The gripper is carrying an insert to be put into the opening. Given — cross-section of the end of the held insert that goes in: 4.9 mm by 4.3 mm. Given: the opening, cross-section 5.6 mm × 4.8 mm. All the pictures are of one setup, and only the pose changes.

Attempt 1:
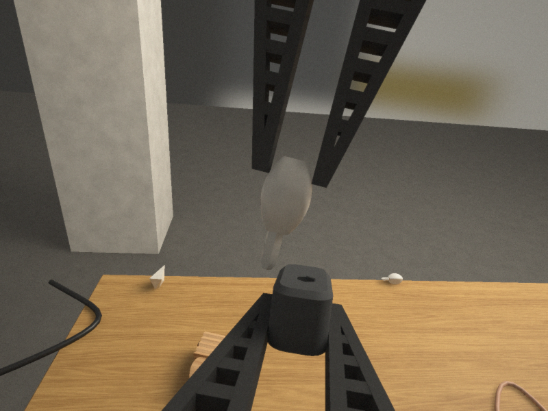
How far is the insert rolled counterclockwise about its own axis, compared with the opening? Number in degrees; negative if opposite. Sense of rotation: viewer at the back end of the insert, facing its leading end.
12
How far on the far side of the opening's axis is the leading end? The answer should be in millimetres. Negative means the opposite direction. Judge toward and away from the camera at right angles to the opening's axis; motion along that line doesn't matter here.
1
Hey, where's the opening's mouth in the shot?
(306,278)
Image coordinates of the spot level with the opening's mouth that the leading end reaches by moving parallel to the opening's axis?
(265,272)
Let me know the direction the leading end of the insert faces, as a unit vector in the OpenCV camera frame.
[-0.25, 0.96, 0.09]

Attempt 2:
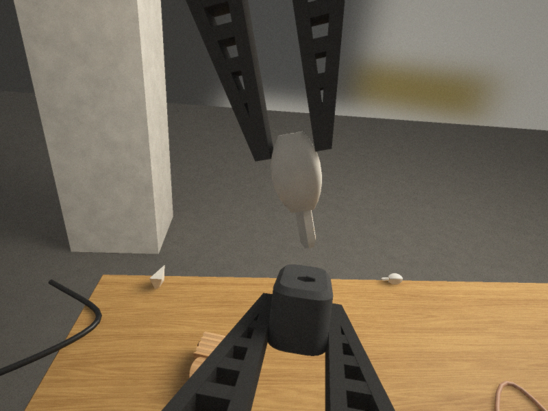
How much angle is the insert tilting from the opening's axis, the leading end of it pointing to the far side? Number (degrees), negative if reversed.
9
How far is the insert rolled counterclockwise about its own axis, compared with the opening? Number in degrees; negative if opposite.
0
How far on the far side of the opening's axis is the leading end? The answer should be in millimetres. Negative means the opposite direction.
2
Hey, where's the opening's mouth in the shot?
(306,278)
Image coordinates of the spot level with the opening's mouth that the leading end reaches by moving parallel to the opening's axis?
(305,276)
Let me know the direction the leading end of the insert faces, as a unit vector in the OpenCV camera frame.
[0.17, 0.96, 0.21]

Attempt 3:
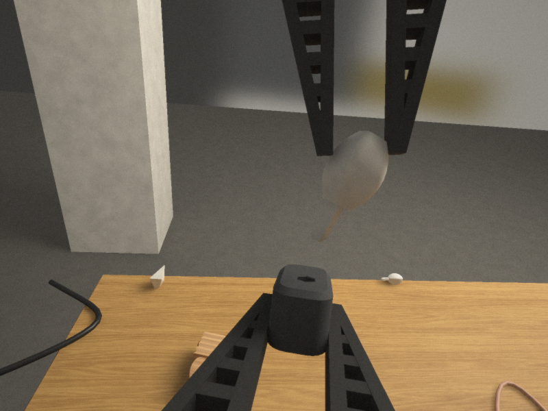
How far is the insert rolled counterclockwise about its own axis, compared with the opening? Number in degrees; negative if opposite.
22
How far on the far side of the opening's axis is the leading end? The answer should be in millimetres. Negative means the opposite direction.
0
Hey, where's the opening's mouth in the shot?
(306,278)
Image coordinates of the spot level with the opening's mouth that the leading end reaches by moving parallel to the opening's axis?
(310,279)
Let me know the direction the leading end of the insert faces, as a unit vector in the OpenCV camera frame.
[-0.47, 0.88, 0.10]
